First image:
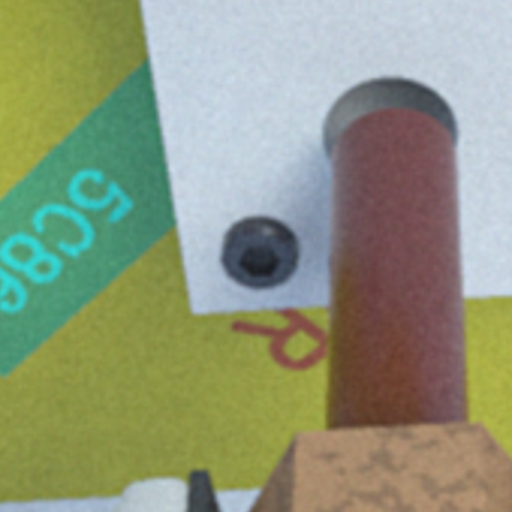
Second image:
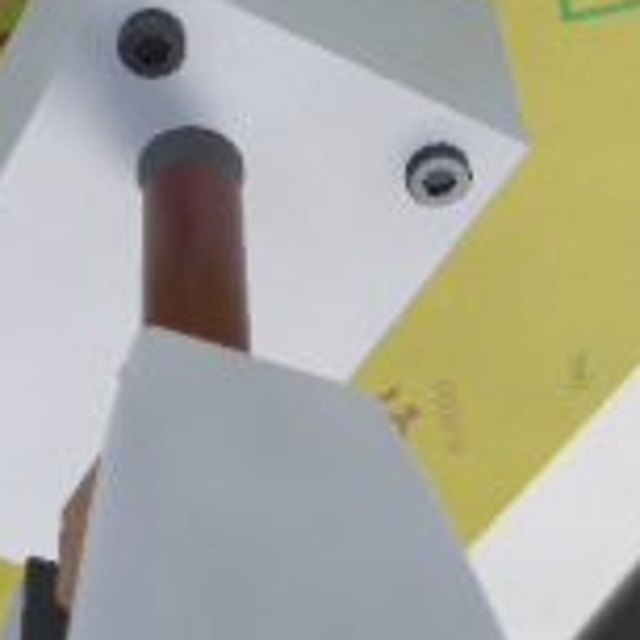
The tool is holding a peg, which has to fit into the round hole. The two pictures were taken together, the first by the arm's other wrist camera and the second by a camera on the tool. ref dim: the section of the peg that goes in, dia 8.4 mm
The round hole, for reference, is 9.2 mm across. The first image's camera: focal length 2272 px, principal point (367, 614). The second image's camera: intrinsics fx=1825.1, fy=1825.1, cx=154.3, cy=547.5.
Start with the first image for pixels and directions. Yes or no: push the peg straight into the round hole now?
Yes. It's lined up and straight, so push it straight in.
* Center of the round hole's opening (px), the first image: (390, 135)
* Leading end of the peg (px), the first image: (394, 162)
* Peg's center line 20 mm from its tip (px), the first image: (396, 356)
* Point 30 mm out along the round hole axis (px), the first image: (394, 433)
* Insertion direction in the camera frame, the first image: [0.00, -0.72, 0.69]
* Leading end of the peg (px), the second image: (192, 201)
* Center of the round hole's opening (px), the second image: (190, 173)
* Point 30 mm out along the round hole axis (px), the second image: (195, 412)
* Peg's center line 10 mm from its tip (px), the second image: (194, 275)
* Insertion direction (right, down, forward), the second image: [0.00, -0.72, 0.69]
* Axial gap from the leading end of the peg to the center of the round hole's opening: 3.5 mm
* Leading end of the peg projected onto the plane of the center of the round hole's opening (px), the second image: (191, 176)
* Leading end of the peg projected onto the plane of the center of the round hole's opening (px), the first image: (394, 131)
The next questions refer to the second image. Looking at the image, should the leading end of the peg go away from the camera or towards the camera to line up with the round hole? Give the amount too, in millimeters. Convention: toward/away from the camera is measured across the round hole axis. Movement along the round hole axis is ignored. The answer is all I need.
0.4 mm towards
